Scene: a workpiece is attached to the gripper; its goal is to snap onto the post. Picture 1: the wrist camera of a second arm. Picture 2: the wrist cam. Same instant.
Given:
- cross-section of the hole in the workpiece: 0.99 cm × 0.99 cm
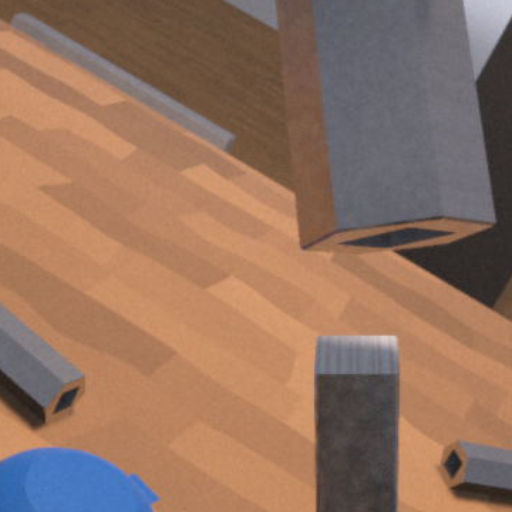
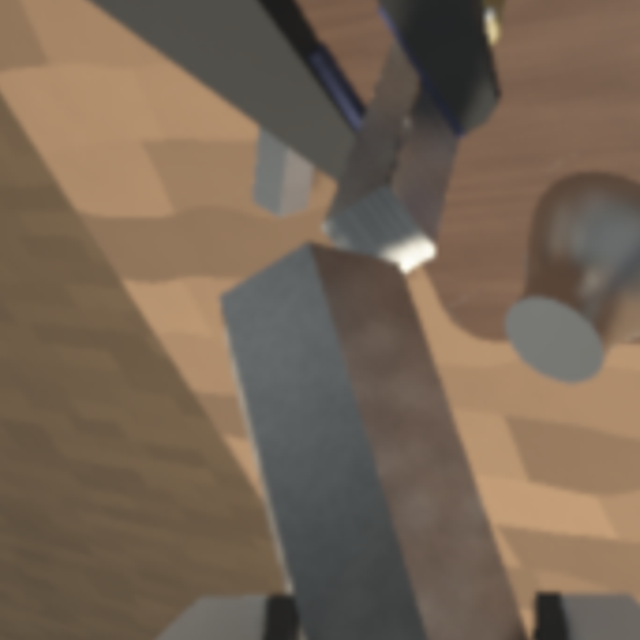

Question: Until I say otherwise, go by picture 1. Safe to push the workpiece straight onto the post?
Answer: Not yet. Tilt the workpiece's rear end 7° to the right and 29° nearer to the camera, pivoting on its leading end. Twist it 35° anticlockwise, as seen from its rear end. Move the workpiece 4.4 mm to the left and 1.9 mm further from the camera. Then guide it straight on.
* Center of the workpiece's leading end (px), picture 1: (397, 238)
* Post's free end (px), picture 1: (356, 354)
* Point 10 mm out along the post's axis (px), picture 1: (356, 272)
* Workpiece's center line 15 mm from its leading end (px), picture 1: (381, 106)
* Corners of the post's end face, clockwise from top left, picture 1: (317, 335), (396, 335), (400, 374), (313, 374)
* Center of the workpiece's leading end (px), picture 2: (312, 311)
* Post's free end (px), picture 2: (377, 239)
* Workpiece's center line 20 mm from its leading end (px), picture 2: (359, 471)
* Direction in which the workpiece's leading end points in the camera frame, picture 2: [-0.27, -0.86, 0.43]
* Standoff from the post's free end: 14.9 mm
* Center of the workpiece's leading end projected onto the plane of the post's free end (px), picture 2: (336, 243)
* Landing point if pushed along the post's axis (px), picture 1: (396, 362)
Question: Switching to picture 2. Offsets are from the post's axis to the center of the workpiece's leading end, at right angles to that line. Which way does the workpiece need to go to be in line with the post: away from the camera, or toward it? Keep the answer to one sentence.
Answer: It needs to go toward the camera.
